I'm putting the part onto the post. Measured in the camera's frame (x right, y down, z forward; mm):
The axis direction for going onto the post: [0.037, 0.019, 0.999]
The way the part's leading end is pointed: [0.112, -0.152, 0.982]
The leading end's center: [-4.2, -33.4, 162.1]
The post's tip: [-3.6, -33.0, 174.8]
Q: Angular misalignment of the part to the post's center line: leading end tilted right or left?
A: right
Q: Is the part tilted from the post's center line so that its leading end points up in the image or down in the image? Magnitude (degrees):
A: up, 10°
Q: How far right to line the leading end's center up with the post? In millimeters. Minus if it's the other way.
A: 0
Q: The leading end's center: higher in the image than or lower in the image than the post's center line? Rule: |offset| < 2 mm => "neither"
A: neither
